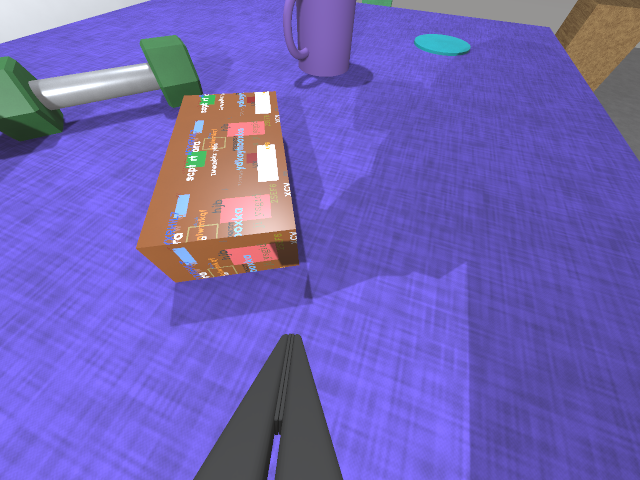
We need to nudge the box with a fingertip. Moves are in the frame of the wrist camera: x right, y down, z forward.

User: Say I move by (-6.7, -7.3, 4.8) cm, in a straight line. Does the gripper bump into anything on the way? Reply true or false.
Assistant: true

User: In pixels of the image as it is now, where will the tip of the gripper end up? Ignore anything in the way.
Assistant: (202, 201)
